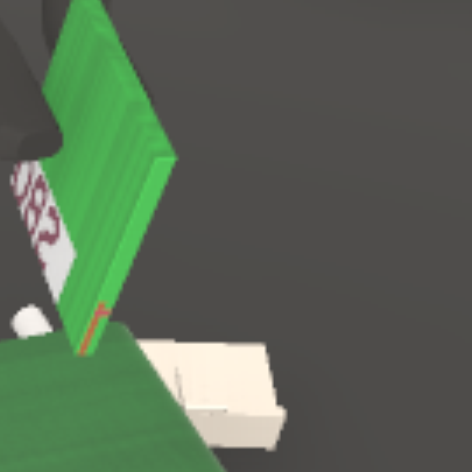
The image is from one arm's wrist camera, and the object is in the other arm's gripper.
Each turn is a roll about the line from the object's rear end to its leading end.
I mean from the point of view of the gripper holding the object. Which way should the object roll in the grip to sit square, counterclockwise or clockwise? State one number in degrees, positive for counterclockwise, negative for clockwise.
-17

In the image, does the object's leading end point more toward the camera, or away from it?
Toward
